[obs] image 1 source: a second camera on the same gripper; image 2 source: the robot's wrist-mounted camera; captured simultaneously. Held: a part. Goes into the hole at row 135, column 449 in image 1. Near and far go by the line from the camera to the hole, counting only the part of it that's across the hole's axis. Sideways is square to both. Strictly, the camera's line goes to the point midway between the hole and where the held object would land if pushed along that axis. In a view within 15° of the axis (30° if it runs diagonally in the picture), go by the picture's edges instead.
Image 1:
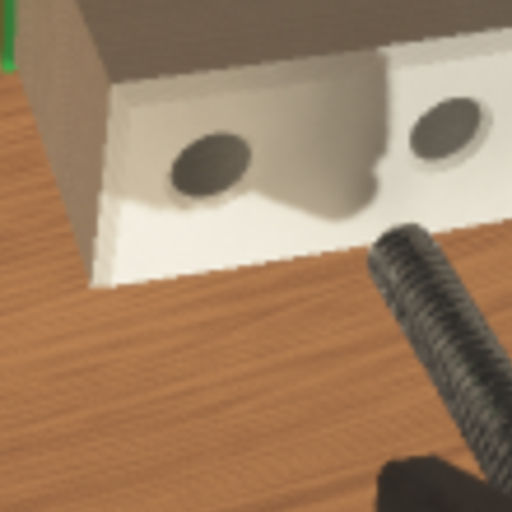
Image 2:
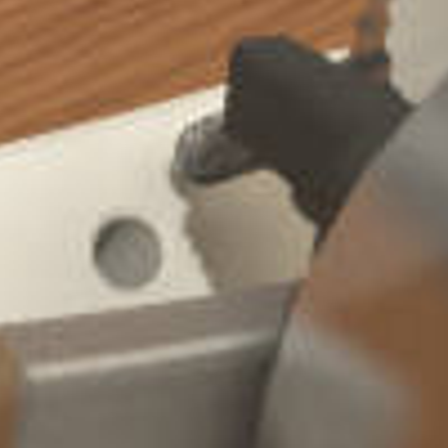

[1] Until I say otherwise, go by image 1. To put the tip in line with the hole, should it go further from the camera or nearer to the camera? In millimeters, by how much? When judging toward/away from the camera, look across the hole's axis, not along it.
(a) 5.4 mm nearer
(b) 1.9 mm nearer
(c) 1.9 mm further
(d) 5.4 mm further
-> b
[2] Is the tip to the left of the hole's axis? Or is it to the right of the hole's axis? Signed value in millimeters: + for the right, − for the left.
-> -10.9
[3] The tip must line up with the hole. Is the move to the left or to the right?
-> right
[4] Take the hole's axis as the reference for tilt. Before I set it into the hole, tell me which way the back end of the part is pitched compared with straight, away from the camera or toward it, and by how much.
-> Toward the camera by 6°
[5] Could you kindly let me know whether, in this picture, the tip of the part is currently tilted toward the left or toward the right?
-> The tip is tilted toward the left.
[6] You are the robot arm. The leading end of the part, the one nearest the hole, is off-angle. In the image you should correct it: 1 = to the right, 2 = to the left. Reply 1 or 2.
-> 1
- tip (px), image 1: (397, 250)
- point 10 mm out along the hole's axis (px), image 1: (486, 198)
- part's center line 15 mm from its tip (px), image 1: (454, 342)
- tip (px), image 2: (202, 153)
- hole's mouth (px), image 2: (131, 250)
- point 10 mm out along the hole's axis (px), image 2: (168, 230)
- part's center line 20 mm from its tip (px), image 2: (293, 120)
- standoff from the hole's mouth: 8.1 mm
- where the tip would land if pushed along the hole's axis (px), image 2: (173, 173)
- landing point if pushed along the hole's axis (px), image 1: (370, 198)
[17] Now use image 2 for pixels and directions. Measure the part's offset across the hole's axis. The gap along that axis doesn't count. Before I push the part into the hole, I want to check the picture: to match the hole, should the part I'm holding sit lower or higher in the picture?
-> lower
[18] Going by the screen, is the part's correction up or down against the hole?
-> The correction is down on the screen.
